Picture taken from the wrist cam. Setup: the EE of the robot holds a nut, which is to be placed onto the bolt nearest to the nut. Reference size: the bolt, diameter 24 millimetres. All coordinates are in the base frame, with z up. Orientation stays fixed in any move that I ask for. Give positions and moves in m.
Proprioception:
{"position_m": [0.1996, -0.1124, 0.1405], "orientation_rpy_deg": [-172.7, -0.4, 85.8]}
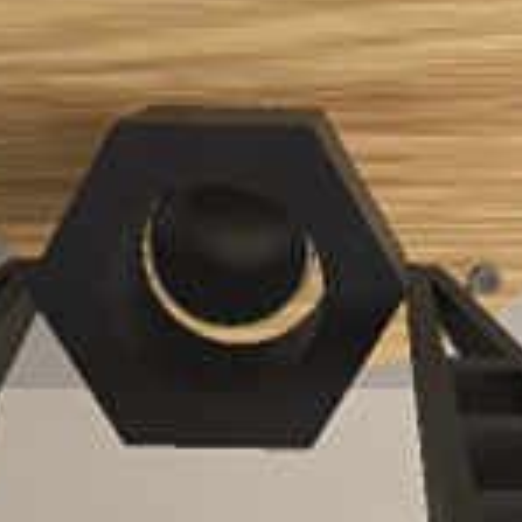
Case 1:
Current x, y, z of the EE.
[0.1996, -0.1124, 0.1405]
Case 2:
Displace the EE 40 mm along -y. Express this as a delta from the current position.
[0.0000, -0.0400, 0.0000]
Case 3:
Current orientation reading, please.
[-172.7, -0.4, 85.8]
